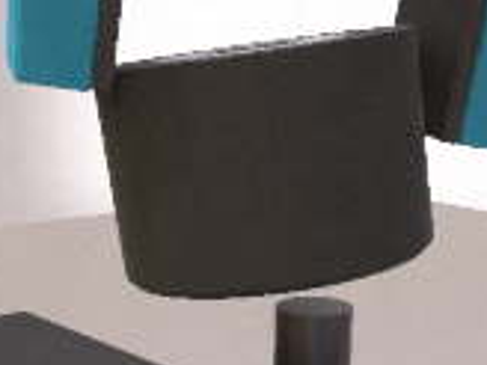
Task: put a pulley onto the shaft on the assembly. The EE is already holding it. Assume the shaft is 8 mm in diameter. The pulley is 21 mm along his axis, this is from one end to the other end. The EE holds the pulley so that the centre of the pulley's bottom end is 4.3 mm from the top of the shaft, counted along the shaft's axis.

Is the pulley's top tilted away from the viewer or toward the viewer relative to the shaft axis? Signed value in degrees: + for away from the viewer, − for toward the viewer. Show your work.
If it were straight, the pulley would be seen about 78° from end-on
It's seen about 78° from end-on
Its top leans 78 - 78 = 0°
Answer: 0
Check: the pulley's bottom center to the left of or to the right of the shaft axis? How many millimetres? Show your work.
Bottom at (280, 259), shaft at (314, 305)
Gap along the axis ≈ 4.3 mm
Pushed straight on, it lands at (279, 300)
Its miss has a component of 35.1 px to the left
Scale that way ≈ 9.75 px/mm
Offset = 35.1 / 9.75 = 3.6 mm
Answer: Left, 3.6 mm
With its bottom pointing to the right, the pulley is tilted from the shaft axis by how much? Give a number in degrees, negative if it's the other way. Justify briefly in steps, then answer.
Bottom at (280, 259)
20 mm back along its center line: (253, 58)
If it were straight, that would be at (284, 56)
The difference has a component of 31.0 px to the left
At about 10.33 px/mm, that's 31.0 / 10.33 = 3.0 mm
Its top leans asin(3.0 / 20) = 9° that way, so its bottom points to the right
Answer: 9
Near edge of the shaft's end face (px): (314, 316)
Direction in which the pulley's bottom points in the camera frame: [0.13, 0.94, 0.32]
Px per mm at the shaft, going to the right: 9.8
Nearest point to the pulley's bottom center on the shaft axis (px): (315, 264)
